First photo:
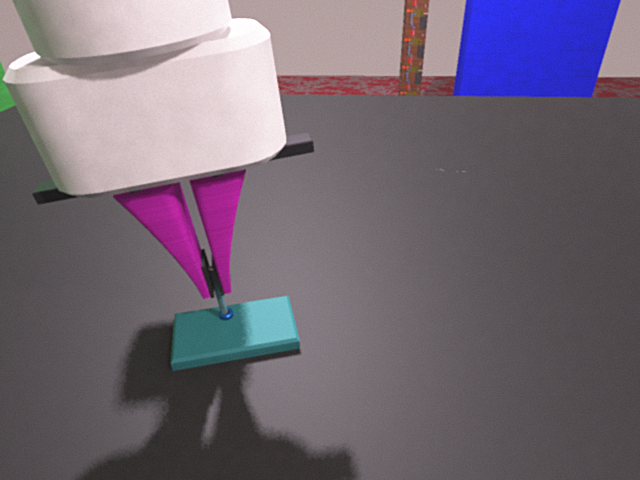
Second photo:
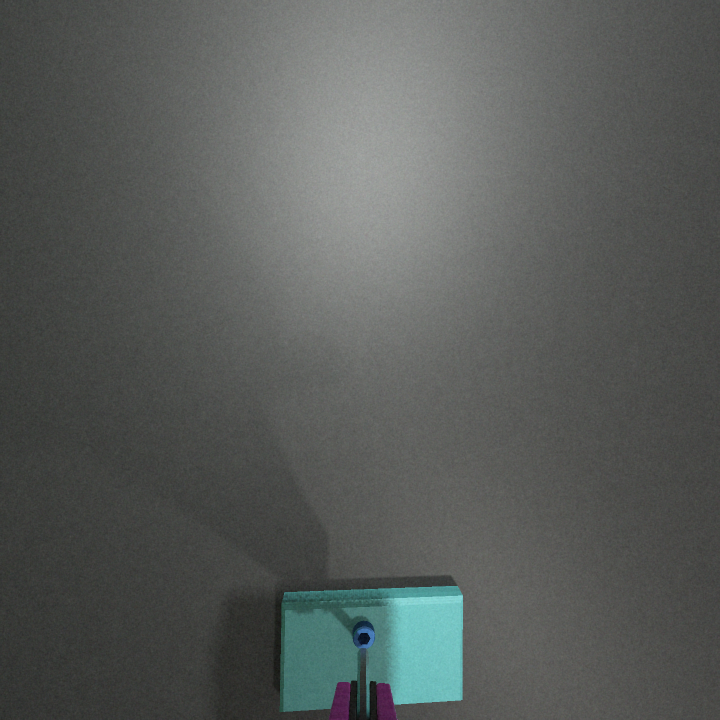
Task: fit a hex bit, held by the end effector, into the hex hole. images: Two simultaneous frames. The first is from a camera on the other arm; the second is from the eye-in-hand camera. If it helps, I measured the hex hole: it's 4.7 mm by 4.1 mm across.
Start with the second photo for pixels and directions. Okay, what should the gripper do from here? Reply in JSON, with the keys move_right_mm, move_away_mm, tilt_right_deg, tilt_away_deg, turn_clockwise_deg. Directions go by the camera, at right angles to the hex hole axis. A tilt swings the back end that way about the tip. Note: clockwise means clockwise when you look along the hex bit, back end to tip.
{"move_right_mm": 0.7, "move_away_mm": -2.7, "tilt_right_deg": 5, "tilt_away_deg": -3, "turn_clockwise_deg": 0}
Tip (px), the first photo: (224, 312)
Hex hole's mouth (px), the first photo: (225, 311)
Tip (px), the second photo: (363, 651)
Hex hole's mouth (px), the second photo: (364, 638)
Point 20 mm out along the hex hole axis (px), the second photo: (369, 698)
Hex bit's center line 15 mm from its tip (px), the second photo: (363, 699)
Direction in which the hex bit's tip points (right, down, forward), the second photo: [0.00, -0.03, 1.00]
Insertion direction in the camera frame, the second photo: [-0.07, 0.02, 1.00]
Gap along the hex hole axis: 0.0020 m
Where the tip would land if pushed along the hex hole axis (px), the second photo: (362, 646)
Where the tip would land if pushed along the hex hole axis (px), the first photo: (225, 315)
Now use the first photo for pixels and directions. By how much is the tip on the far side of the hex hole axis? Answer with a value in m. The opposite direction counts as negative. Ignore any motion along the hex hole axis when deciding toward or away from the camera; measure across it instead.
-0.0027
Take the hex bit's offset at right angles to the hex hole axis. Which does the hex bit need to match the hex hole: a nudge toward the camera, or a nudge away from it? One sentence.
It needs a nudge away from the camera.
